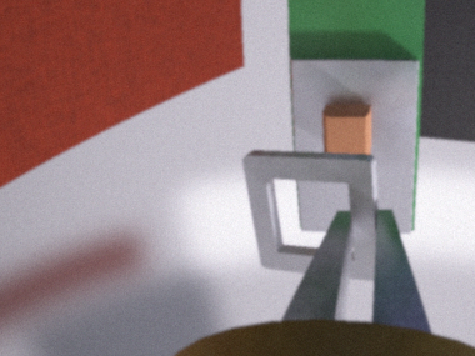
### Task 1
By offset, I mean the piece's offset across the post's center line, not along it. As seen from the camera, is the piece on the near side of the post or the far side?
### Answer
far
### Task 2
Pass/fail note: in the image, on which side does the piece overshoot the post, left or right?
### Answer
Left
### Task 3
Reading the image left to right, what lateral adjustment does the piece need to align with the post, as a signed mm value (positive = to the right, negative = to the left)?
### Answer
+4 mm
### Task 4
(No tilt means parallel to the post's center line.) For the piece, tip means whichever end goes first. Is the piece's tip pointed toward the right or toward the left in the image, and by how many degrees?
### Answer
Toward the right, 11.3°
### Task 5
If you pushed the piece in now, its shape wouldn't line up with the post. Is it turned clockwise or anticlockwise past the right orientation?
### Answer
It's turned anticlockwise past it.
